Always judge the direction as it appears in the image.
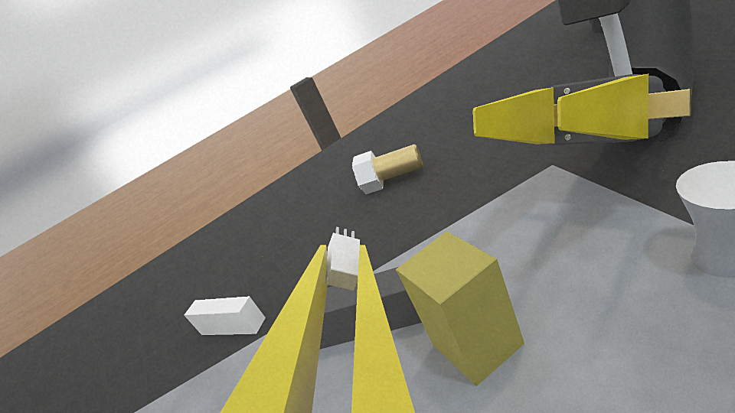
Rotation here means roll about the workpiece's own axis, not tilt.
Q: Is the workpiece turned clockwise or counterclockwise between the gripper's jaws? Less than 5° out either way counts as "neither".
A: clockwise

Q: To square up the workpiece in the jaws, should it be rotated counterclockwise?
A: yes
